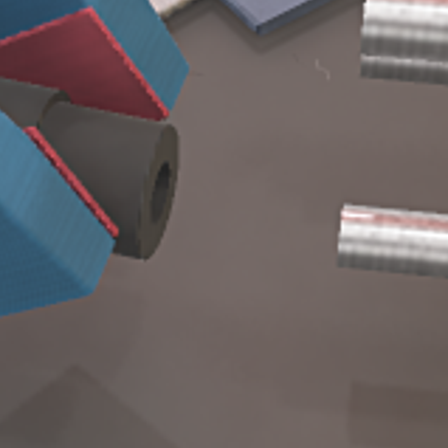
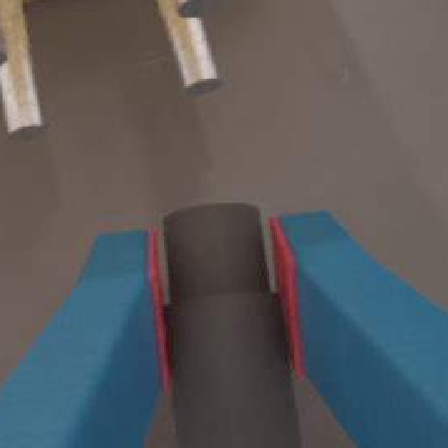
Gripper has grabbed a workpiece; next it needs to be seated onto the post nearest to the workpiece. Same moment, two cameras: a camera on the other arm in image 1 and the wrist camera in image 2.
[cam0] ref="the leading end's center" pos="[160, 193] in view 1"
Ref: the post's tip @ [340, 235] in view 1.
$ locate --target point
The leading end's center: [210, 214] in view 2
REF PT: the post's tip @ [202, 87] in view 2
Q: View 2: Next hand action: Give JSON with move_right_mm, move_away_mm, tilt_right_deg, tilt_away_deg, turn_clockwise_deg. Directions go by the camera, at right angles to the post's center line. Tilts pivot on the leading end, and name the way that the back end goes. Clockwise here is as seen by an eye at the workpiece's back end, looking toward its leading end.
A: {"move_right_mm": 4.9, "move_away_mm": -0.7, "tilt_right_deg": 9, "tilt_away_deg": 0, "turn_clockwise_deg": 0}

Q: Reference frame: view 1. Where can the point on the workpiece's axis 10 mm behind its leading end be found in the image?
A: [81, 176]

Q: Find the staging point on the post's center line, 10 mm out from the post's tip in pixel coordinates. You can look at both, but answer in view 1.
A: [255, 227]

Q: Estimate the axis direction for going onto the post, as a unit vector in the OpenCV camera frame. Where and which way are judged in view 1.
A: [0.99, 0.12, -0.09]

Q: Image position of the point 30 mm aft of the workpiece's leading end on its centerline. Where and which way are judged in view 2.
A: [233, 405]

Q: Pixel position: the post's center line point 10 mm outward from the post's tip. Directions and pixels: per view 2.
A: [218, 139]

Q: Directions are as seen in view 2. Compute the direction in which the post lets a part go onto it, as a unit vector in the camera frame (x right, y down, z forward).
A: [-0.25, -0.89, 0.39]

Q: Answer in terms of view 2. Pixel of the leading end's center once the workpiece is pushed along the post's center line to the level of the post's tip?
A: [176, 96]

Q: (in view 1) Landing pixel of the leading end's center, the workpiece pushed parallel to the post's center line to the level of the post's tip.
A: [343, 211]

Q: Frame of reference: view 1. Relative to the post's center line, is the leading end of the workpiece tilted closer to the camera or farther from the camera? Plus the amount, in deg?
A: Closer, 7 degrees

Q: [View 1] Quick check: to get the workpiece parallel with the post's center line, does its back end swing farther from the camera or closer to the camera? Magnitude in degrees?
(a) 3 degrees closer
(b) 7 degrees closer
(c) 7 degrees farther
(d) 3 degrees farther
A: b

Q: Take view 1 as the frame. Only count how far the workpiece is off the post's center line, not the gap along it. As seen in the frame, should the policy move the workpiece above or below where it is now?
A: Below

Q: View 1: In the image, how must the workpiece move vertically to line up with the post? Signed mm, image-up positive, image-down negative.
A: -3 mm
